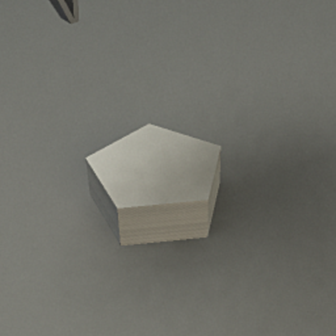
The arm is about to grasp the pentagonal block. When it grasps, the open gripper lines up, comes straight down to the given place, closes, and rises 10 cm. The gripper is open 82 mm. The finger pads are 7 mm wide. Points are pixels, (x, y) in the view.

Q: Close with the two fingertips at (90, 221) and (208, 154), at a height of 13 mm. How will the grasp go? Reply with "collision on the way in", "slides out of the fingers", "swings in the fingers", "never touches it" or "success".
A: success
